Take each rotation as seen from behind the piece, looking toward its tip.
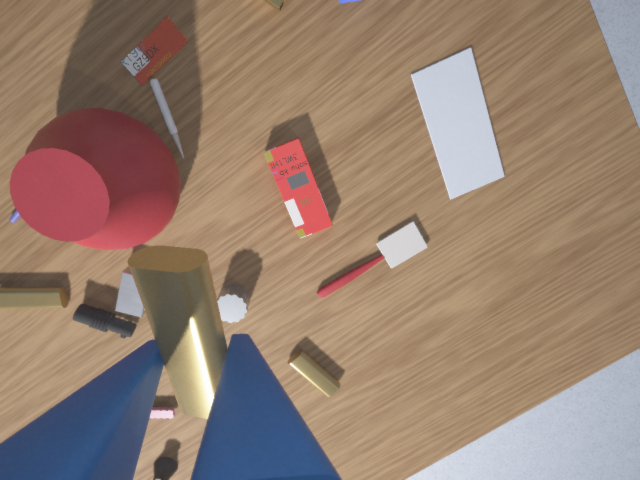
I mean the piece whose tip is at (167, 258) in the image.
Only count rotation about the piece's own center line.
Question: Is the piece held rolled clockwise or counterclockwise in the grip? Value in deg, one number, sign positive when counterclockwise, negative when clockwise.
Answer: 16
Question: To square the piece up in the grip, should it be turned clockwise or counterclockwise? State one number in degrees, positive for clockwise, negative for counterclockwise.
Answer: 16
